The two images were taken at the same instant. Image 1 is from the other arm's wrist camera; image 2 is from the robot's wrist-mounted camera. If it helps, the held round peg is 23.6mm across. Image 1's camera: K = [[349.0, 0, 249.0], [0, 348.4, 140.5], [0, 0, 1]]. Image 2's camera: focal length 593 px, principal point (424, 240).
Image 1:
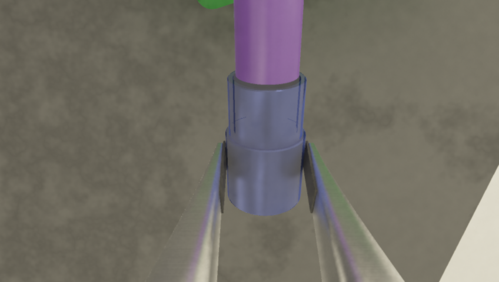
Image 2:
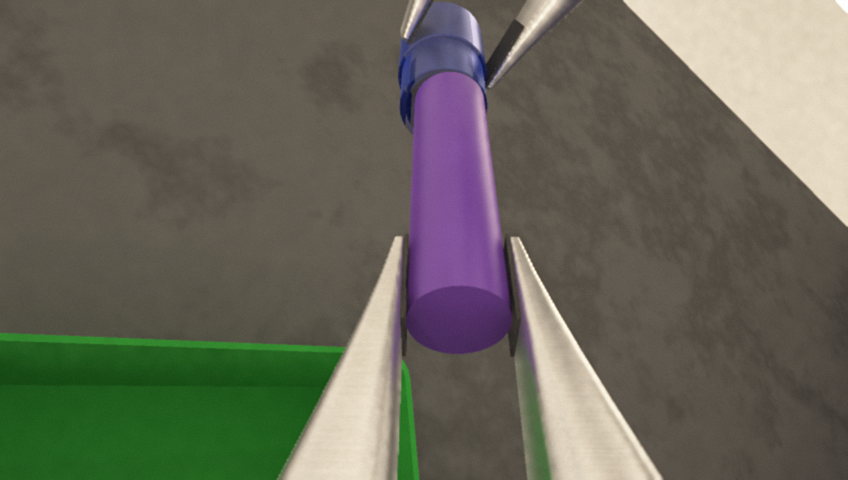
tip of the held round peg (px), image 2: (449, 103)
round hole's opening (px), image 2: (443, 108)

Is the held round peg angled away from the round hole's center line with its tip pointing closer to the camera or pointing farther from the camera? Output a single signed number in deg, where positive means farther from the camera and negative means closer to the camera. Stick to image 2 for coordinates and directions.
-1

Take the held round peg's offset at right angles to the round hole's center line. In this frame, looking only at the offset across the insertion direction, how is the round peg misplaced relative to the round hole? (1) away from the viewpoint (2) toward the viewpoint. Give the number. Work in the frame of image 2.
2

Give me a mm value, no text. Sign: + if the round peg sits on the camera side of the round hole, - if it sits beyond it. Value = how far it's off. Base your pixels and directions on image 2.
3.0
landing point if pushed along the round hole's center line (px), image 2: (449, 100)
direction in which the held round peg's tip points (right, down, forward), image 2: [0.01, -0.68, 0.74]
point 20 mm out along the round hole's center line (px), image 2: (444, 139)
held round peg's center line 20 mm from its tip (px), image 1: (268, 18)
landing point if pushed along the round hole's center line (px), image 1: (267, 80)
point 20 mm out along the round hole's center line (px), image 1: (268, 23)
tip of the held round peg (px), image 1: (267, 74)
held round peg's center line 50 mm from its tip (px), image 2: (453, 194)
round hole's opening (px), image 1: (266, 77)
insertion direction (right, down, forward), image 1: [0.00, 0.88, 0.48]
